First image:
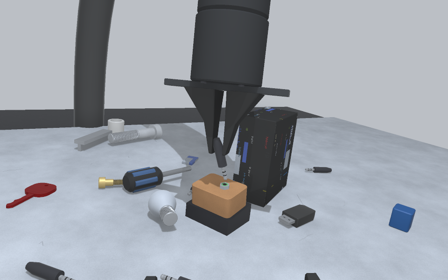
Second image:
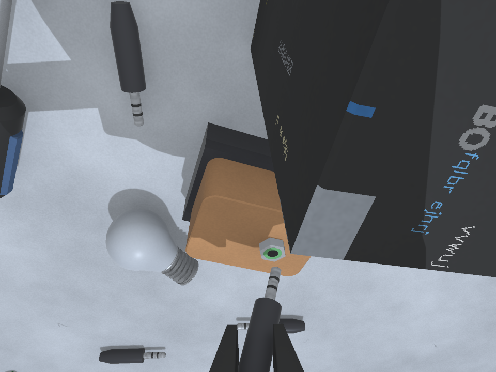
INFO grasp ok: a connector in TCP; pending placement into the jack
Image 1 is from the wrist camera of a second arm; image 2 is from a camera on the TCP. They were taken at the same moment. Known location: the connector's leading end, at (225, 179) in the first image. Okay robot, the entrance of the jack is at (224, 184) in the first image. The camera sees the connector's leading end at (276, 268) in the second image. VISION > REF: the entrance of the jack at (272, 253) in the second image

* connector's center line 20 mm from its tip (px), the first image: (221, 159)
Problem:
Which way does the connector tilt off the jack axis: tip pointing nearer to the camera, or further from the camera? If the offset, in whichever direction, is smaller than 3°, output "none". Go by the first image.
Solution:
nearer
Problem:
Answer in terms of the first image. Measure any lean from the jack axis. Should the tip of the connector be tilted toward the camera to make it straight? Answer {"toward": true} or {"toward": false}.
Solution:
{"toward": false}
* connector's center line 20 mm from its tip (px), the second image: (264, 323)
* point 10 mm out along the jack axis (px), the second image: (274, 277)
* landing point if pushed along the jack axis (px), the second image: (275, 254)
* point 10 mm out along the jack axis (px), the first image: (225, 174)
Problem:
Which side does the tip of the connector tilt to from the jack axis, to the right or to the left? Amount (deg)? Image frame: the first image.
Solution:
14° right
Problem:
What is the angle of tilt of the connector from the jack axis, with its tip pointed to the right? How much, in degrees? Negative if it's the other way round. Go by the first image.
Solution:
14
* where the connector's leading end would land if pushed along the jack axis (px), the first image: (225, 184)
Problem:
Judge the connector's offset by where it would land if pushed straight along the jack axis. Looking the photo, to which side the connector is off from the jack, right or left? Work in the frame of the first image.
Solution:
Right
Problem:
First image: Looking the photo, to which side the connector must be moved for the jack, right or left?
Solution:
Left
